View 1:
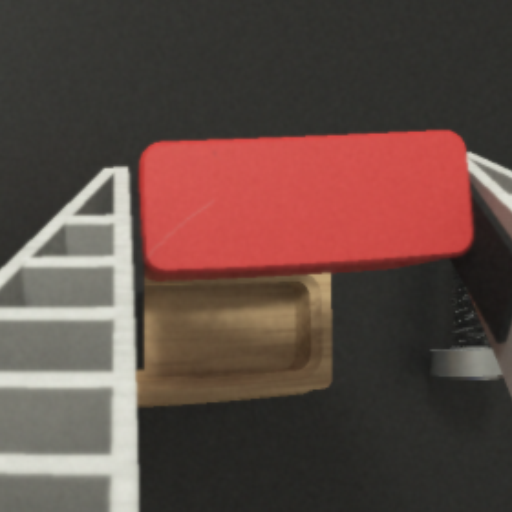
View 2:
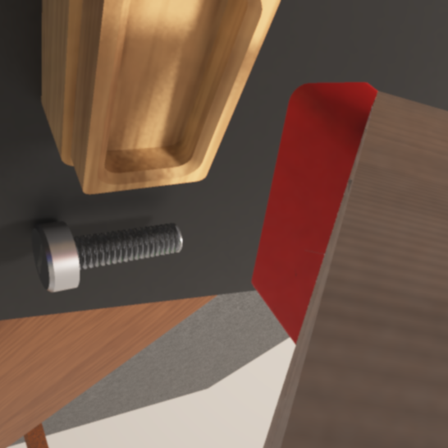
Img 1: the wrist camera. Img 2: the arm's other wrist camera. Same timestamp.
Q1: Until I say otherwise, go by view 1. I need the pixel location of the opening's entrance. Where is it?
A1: (212, 331)
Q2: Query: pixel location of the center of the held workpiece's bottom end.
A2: (274, 224)
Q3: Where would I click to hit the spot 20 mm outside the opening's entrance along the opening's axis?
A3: (257, 333)
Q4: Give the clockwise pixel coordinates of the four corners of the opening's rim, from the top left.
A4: (95, 284), (314, 280), (315, 369), (95, 384)
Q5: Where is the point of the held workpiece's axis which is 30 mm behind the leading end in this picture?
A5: (306, 204)
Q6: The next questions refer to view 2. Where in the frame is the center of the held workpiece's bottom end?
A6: (305, 193)
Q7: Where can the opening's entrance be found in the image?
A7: (171, 101)
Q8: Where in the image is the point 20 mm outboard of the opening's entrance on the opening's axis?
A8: (206, 180)
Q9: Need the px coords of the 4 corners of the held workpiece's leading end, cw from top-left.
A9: (293, 84), (371, 83), (314, 267), (251, 285)
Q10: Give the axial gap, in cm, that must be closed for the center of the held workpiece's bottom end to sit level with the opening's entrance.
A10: 2.6 cm
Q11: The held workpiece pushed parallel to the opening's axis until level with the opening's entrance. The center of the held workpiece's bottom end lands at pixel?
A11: (260, 101)
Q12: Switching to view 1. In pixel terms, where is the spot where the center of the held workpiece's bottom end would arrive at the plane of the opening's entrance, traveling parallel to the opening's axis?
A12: (213, 235)
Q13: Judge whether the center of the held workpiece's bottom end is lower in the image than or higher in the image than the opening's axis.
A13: higher
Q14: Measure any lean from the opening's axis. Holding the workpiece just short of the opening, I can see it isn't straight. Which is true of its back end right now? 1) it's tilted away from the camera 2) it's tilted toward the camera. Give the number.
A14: 2
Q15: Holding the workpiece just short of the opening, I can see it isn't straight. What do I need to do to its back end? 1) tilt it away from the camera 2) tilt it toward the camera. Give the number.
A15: 1
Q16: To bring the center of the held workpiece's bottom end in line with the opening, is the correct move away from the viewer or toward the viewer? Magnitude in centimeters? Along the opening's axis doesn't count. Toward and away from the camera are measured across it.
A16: toward, 0.2 cm
